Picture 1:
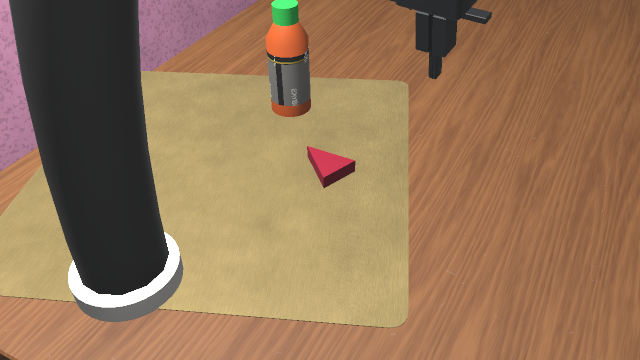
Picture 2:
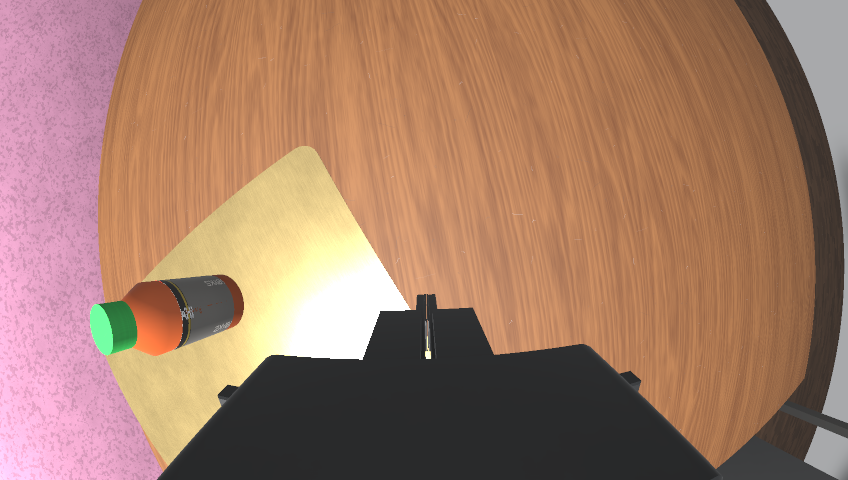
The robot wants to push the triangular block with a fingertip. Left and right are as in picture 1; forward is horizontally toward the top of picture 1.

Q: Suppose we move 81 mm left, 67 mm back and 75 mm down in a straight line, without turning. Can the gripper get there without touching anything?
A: Yes
